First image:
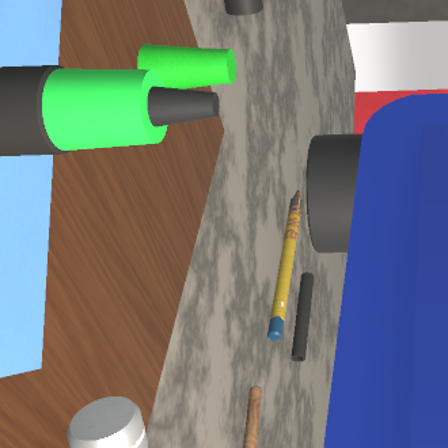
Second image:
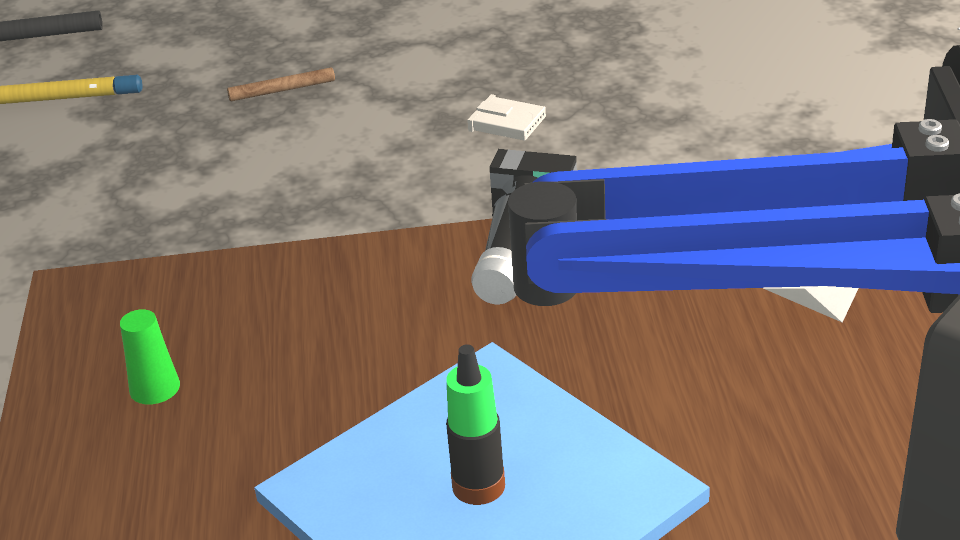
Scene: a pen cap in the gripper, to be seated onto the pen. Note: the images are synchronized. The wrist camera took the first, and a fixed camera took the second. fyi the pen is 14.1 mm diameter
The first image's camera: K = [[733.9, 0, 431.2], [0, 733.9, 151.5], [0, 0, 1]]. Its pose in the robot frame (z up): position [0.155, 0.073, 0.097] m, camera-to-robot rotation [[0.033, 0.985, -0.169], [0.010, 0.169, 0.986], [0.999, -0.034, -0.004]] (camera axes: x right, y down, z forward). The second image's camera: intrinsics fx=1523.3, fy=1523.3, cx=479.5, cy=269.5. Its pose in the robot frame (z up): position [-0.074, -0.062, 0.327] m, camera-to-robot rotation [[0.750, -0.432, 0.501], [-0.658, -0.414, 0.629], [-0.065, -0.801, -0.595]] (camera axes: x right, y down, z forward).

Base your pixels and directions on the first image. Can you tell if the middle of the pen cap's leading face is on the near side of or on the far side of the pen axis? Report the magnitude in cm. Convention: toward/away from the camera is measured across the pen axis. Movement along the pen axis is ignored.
1.75 cm to the near side
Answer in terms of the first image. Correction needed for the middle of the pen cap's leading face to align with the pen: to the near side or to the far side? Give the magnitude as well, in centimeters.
1.75 cm to the far side
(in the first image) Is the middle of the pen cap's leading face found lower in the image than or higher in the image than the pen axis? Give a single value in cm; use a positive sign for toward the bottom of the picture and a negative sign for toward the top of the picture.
1.48
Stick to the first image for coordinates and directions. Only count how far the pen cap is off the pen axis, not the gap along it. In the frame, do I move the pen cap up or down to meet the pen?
up
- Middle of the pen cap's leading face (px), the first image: (316, 193)
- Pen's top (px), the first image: (215, 104)
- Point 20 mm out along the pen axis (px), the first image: (331, 100)
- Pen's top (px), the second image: (466, 349)
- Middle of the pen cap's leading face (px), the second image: (546, 286)
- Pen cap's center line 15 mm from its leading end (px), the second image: (544, 241)
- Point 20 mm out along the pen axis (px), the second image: (461, 292)
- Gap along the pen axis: 1.96 cm
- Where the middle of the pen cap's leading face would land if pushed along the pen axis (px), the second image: (549, 343)
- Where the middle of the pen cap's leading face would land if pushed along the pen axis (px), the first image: (184, 198)
